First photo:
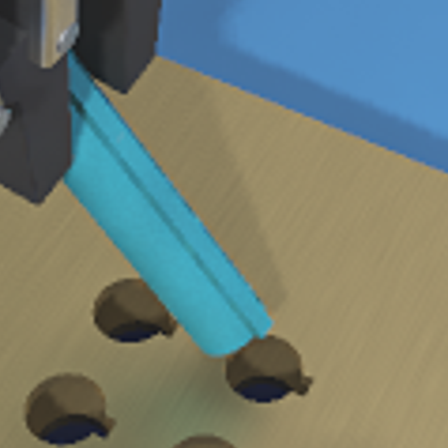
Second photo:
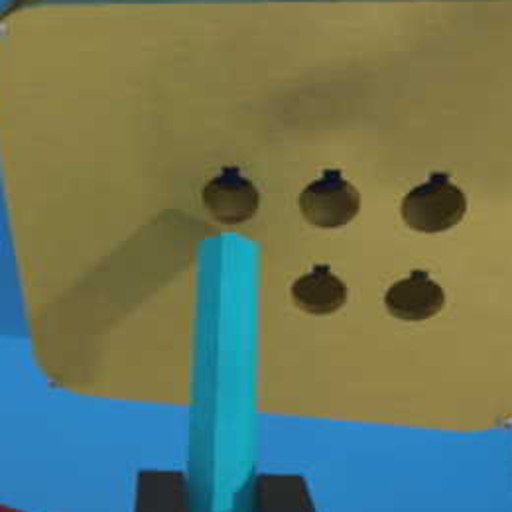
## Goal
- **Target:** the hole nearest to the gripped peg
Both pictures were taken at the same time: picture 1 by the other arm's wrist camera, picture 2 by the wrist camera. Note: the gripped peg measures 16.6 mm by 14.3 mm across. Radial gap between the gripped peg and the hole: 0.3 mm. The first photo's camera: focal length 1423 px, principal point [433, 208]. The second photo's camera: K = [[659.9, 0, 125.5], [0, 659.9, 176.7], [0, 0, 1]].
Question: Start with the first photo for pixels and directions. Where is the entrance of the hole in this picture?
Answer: [263, 368]

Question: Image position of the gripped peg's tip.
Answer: [232, 325]

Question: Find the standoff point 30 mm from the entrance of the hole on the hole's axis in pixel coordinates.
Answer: [266, 283]

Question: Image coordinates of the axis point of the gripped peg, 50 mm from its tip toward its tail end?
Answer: [79, 133]

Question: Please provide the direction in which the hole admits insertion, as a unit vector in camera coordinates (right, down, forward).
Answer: [-0.11, 0.58, 0.80]

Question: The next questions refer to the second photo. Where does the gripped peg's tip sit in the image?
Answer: [228, 246]

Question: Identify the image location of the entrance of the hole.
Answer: [230, 199]

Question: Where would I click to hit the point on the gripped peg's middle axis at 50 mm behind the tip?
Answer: [221, 469]

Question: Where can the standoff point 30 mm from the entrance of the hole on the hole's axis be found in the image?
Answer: [225, 274]

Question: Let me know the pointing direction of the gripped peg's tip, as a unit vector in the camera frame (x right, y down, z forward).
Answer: [0.09, -0.90, 0.43]

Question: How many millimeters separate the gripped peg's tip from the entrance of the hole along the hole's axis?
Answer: 10 mm

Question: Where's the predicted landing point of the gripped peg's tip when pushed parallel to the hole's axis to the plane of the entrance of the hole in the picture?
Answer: [229, 222]

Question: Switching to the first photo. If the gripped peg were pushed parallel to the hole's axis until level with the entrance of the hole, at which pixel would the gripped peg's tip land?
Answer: [232, 354]

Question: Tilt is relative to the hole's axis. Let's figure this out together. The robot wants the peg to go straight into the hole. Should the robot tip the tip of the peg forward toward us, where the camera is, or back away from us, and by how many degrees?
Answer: Back away from us, 16.2 degrees.

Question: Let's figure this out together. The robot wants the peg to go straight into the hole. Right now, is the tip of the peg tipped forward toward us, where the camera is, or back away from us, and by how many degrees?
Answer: Forward toward us, 16.2 degrees.

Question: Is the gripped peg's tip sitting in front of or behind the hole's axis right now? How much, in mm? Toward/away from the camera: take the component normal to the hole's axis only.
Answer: behind, 3 mm

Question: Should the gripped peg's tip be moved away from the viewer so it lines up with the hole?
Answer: no

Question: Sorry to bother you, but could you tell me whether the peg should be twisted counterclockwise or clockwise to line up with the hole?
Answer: Counterclockwise

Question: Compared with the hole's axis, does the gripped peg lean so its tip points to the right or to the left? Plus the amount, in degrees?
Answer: right, 30.2°

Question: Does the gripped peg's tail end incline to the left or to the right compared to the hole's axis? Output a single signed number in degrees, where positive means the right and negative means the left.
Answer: -30.2

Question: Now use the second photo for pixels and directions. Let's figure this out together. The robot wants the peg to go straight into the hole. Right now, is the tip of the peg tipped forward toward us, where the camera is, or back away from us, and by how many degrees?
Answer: Forward toward us, 33.9 degrees.
